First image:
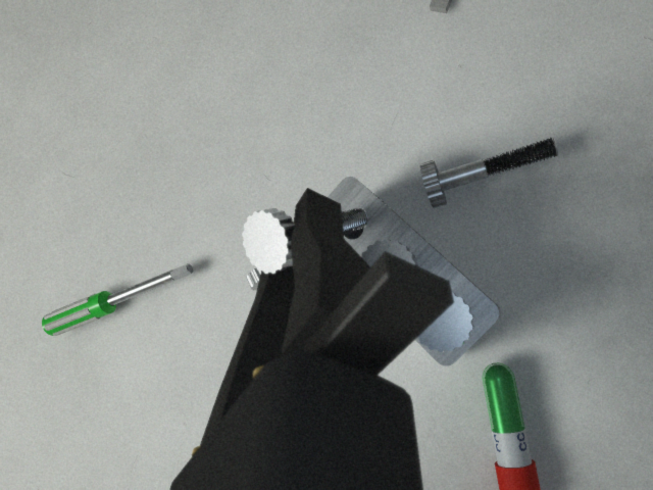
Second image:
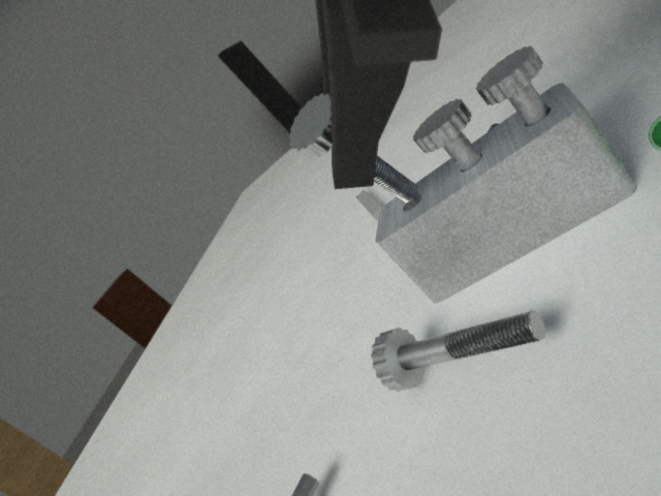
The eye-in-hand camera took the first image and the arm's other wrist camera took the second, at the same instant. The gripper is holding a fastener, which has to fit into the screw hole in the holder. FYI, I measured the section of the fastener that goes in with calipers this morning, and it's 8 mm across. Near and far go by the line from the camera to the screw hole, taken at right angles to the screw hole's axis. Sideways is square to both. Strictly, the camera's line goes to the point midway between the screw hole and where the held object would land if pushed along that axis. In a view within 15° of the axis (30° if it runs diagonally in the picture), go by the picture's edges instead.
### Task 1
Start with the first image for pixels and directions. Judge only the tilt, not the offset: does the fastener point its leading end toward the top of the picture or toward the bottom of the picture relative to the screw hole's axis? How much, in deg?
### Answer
24° up
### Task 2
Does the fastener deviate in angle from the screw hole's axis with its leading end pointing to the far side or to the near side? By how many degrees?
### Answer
9° to the near side
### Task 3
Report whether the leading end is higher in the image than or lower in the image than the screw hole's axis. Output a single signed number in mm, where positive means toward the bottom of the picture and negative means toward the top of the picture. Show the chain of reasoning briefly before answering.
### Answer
Leading end at (359, 218), screw hole at (352, 228)
Gap along the axis ≈ 1.7 mm
Pushed straight in, it lands at (361, 218)
Its miss has a component of 12.3 px toward the top of the picture
Scale that way ≈ 2.64 px/mm
Offset = 12.3 / 2.64 = 4.7 mm
Answer: -4.7
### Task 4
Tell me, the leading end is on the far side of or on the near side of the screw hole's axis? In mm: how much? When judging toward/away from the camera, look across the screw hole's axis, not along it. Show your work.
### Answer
The first image: leading end at (359, 218), screw hole at (352, 228)
The second image: leading end at (409, 193), screw hole at (412, 202)
Let g be the gap along the axis, d the offset away from the first image's camera, and s the offset downward in the first image
s ≈ -4.7 mm
In the first image it looks -0.6 mm out along the axis: 0.33 g + 0.94 d + 0.04 s = -0.6
In the second image it looks 3.2 mm out along the axis: 0.93 g + 0.03 d - 0.35 s = 3.2
Solving: g = 1.7 mm, d = -1.0 mm
Answer: 1.0 mm to the near side
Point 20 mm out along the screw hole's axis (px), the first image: (335, 219)
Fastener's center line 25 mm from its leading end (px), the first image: (317, 228)
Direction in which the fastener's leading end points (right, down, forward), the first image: [0.62, -0.19, 0.76]
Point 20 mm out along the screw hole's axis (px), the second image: (376, 161)
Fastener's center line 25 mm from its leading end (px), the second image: (365, 161)
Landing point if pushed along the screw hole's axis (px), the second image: (412, 196)
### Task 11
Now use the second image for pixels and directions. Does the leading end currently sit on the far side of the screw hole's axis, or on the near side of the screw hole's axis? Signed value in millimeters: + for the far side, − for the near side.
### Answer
4.6
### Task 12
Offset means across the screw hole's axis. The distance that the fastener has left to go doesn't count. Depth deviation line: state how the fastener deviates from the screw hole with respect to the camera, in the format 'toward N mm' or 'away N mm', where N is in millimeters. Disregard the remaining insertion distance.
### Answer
away 4.6 mm
